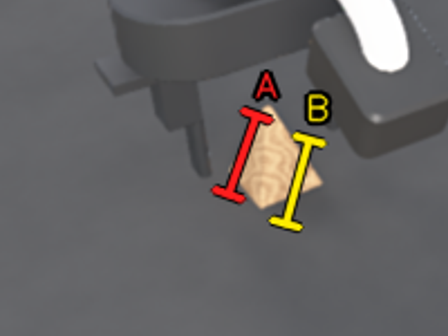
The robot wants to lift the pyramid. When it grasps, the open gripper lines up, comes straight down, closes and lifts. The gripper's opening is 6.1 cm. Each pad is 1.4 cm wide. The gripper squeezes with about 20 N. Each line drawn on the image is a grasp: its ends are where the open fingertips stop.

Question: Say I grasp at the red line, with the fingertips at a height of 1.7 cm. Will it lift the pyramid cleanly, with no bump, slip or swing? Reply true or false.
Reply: false
